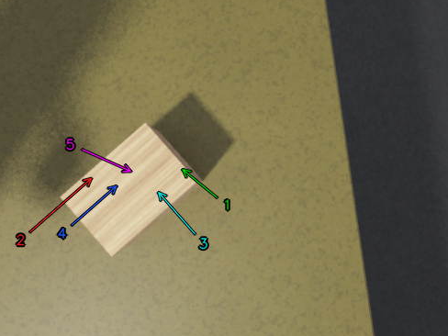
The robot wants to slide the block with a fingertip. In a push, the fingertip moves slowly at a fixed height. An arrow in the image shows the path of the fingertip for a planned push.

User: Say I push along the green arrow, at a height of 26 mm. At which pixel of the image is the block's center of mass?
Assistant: [138, 188]

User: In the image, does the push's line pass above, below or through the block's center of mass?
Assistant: Above it

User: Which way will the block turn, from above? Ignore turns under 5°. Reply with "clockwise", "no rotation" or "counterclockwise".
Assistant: counterclockwise
